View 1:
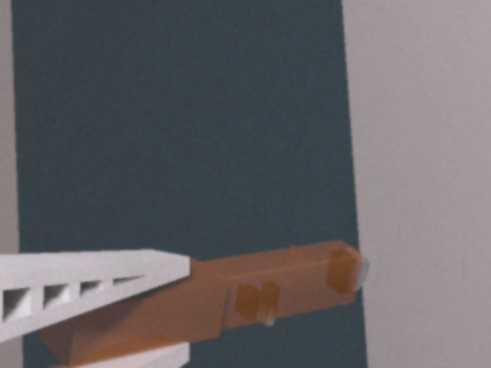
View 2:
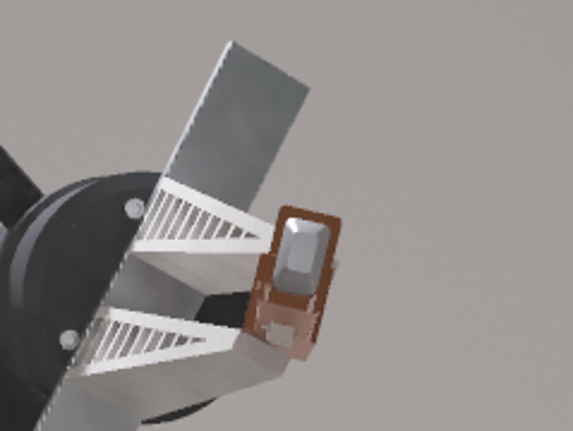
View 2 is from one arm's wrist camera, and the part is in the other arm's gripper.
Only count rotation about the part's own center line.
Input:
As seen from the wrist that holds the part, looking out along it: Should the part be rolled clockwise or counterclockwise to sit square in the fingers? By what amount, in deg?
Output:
counterclockwise, 14°
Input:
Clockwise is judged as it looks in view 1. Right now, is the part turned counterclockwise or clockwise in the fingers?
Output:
clockwise
